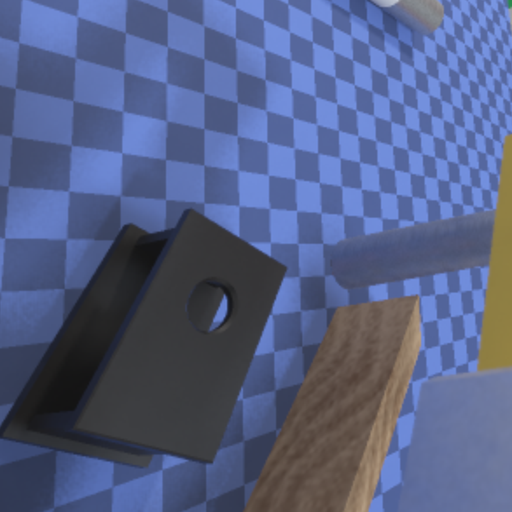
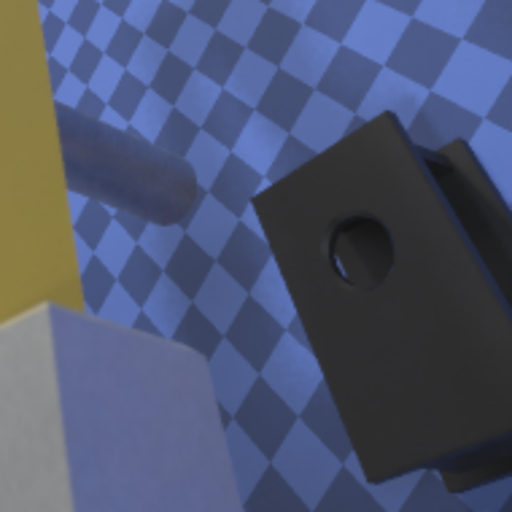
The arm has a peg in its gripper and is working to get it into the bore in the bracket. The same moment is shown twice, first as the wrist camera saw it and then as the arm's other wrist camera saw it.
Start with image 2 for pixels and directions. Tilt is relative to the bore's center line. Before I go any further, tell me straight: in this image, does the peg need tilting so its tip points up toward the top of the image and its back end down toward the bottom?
Yes
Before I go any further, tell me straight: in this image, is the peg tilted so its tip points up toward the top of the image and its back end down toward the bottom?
No
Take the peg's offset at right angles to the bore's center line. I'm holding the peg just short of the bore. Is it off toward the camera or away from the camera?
It's off away from the camera.
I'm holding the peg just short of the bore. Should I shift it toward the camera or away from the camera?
I should shift it toward the camera.
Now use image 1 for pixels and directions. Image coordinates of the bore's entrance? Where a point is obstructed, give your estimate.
(213, 305)
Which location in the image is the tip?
(345, 264)
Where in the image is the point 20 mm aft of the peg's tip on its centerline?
(423, 249)
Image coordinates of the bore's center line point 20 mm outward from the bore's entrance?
(275, 294)
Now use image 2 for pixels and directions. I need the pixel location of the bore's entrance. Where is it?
(357, 250)
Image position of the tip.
(170, 191)
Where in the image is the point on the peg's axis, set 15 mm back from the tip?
(103, 162)
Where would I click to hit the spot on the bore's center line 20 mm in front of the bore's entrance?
(280, 228)
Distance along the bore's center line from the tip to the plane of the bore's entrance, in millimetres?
41.7 mm
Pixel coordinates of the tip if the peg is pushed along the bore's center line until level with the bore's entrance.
(338, 239)
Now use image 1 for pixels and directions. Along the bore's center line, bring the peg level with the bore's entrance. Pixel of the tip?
(211, 289)
